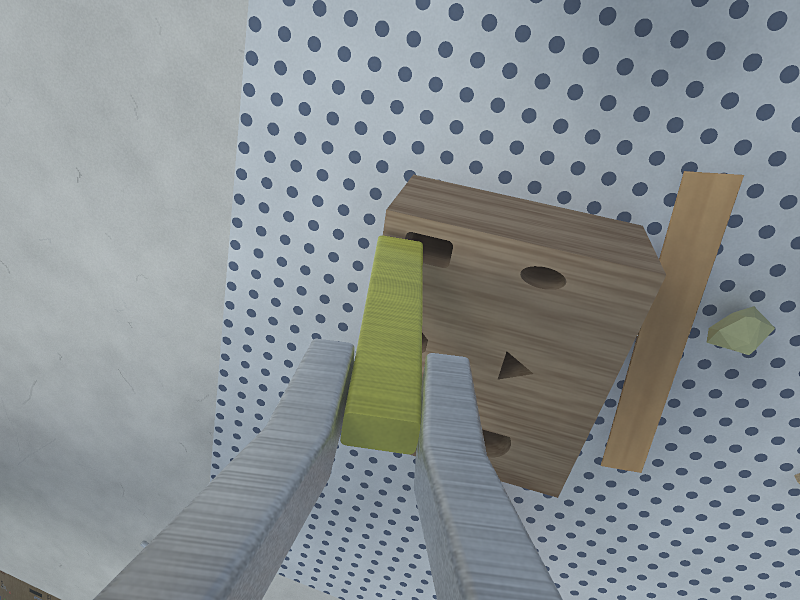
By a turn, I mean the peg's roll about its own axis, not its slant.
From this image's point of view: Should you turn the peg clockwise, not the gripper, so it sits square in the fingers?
No

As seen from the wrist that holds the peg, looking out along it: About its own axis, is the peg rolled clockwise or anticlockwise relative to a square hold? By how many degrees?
4° clockwise

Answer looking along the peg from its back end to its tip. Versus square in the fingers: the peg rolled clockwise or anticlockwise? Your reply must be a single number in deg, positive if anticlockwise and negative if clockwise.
-4
